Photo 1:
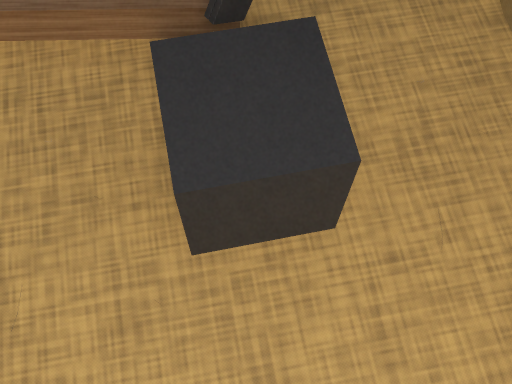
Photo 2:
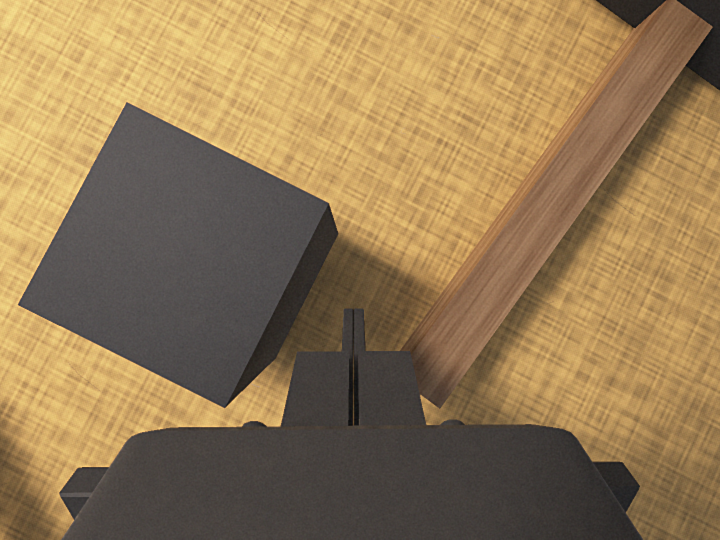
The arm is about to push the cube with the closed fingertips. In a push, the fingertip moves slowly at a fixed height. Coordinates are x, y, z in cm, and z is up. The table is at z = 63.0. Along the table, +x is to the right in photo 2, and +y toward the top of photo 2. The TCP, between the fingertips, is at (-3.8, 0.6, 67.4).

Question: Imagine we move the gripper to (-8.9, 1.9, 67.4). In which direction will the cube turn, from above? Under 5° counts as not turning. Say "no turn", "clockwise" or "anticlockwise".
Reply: clockwise

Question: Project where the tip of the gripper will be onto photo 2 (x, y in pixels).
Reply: (202, 293)

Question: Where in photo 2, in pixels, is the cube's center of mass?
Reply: (218, 260)

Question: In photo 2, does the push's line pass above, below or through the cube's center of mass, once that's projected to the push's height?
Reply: Below it
